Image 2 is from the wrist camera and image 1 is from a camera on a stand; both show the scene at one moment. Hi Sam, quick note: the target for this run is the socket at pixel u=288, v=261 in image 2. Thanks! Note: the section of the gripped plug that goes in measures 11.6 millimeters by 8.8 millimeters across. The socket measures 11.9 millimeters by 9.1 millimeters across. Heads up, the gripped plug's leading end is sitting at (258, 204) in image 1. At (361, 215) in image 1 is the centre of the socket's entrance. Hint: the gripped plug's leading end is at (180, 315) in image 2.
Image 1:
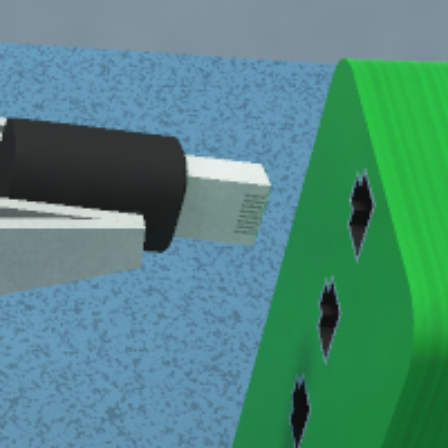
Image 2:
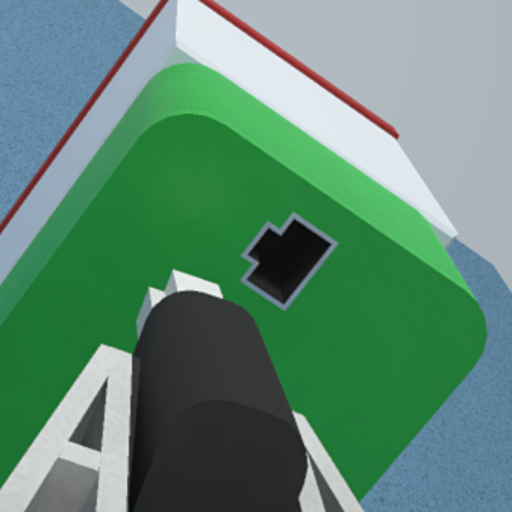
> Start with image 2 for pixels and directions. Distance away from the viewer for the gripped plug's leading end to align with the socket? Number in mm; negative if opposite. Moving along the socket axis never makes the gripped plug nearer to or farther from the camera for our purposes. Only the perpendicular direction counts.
-0.2
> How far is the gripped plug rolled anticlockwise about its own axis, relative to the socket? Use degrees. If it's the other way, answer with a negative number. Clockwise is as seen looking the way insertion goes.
14.6
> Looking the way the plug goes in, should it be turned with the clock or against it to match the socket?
With it
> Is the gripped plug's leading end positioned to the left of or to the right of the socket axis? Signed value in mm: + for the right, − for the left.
-16.1
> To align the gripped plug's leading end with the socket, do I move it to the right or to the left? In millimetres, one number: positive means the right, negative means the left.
16.1
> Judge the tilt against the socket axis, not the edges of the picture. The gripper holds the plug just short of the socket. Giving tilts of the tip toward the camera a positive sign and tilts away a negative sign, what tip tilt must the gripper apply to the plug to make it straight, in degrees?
+5.4°
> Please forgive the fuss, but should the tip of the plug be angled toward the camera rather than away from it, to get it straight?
Yes
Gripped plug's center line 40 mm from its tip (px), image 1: (21, 177)
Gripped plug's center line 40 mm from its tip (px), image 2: (215, 478)
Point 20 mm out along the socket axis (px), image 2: (304, 329)
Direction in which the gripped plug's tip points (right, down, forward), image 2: [-0.07, -0.09, 0.99]
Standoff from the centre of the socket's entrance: 12.8 mm
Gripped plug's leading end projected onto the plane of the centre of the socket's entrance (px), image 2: (181, 274)
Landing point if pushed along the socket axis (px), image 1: (334, 206)
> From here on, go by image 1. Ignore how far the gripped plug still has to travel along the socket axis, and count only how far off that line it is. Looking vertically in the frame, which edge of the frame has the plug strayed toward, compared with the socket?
The top edge
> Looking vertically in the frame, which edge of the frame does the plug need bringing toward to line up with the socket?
The bottom edge
